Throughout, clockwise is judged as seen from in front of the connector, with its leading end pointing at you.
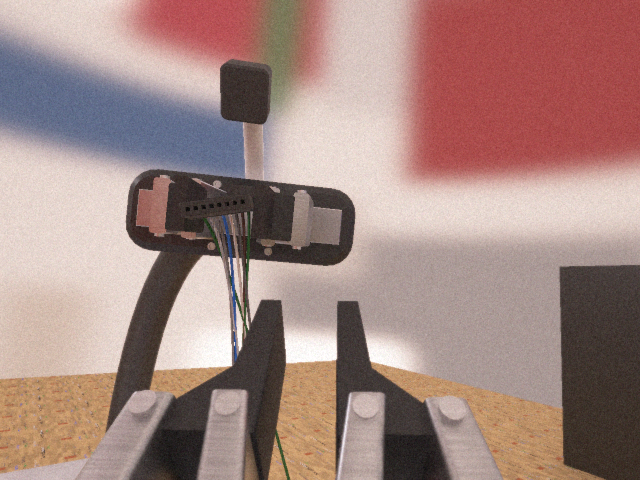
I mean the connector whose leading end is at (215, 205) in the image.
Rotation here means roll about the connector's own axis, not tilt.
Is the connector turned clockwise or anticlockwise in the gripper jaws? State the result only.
anticlockwise
